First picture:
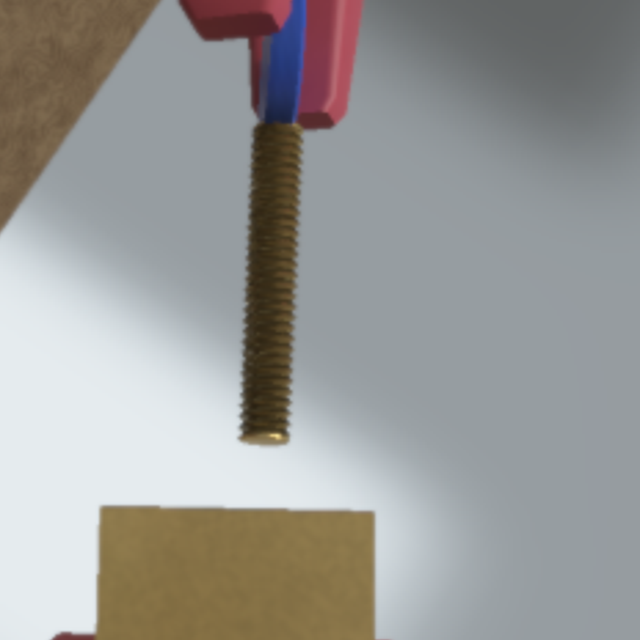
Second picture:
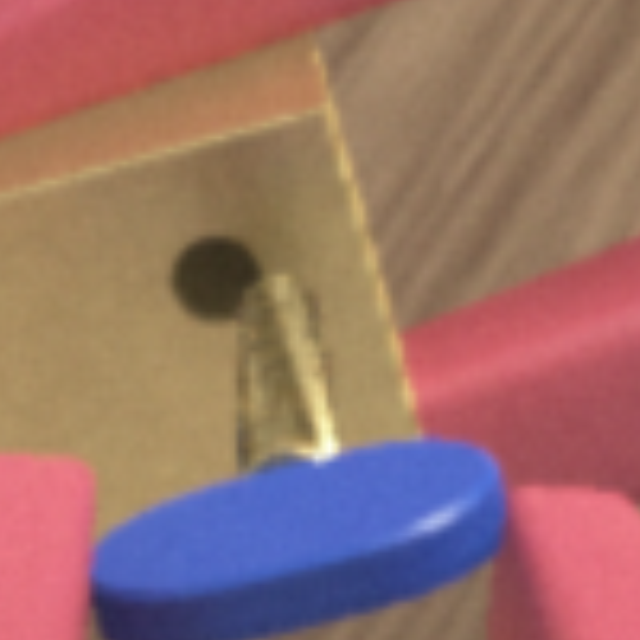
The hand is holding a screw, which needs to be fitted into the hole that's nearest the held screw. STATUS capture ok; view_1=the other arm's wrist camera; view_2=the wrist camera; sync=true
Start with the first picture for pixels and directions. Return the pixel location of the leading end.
(263, 442)
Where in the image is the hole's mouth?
(273, 517)
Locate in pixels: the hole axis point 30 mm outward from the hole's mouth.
(277, 132)
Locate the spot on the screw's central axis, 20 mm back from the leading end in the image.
(275, 181)
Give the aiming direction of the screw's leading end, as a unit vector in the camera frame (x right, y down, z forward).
[-0.06, 0.99, -0.15]
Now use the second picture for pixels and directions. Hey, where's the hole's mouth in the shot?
(216, 279)
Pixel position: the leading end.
(280, 319)
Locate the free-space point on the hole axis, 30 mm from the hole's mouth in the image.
(230, 513)
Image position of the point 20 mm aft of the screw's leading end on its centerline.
(289, 461)
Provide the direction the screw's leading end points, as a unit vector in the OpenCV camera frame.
[0.05, -0.20, 0.98]
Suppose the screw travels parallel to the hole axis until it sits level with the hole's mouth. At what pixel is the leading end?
(275, 284)
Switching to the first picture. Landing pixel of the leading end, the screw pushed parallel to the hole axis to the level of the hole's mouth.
(263, 514)
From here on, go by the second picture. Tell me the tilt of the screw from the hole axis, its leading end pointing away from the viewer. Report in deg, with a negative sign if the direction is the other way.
2
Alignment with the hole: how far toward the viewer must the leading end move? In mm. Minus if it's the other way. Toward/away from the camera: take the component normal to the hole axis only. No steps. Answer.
0.5
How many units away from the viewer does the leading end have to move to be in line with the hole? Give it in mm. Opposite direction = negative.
-0.5
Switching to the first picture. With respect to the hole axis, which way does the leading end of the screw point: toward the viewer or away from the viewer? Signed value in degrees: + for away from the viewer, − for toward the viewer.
-1
